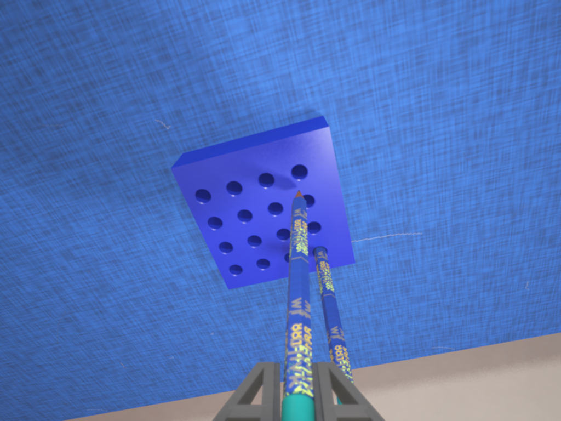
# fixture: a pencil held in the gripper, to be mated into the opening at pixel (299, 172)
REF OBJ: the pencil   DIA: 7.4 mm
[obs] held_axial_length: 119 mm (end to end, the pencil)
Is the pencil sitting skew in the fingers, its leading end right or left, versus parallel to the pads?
Right

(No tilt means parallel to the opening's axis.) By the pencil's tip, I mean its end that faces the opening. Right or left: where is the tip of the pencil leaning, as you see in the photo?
right

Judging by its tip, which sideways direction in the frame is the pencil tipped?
Right

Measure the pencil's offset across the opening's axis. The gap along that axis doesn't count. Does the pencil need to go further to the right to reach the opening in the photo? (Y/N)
Y

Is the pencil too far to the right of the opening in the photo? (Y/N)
N

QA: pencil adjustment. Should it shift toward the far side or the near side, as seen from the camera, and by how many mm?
Near side, 8.6 mm

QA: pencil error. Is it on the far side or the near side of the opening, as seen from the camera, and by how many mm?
Far side, 8.6 mm

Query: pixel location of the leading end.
(299, 190)

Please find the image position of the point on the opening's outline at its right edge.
(307, 171)

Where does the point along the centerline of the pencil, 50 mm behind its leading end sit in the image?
(298, 247)

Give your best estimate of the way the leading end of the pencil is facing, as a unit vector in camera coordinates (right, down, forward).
[0.05, -0.49, 0.87]

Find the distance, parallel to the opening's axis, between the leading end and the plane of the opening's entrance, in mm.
3.7 mm

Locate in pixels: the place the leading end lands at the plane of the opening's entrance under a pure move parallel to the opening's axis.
(298, 187)

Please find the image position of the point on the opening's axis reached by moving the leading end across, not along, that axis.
(299, 175)
